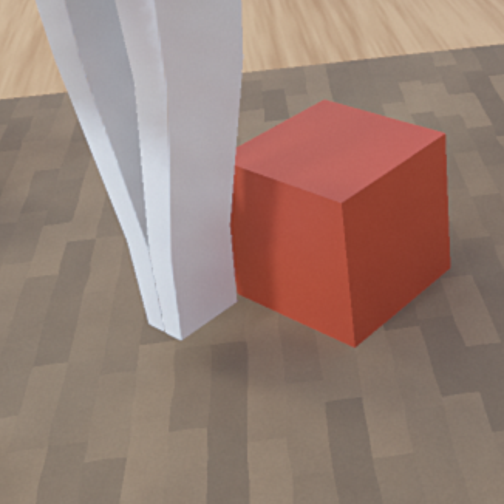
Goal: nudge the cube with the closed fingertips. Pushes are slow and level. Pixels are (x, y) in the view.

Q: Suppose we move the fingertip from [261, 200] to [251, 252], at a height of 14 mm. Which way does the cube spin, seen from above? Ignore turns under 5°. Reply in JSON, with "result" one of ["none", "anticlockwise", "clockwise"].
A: {"result": "anticlockwise"}
